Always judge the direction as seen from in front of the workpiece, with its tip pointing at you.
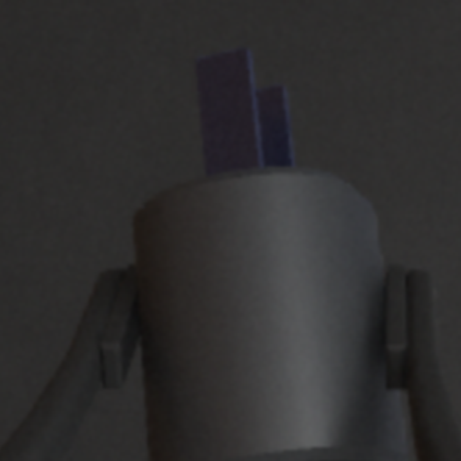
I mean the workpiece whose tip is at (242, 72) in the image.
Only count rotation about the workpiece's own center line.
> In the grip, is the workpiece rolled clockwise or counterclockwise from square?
Clockwise
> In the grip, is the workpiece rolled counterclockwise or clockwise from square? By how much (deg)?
Clockwise, 14.2°
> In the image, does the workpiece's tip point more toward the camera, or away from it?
Away
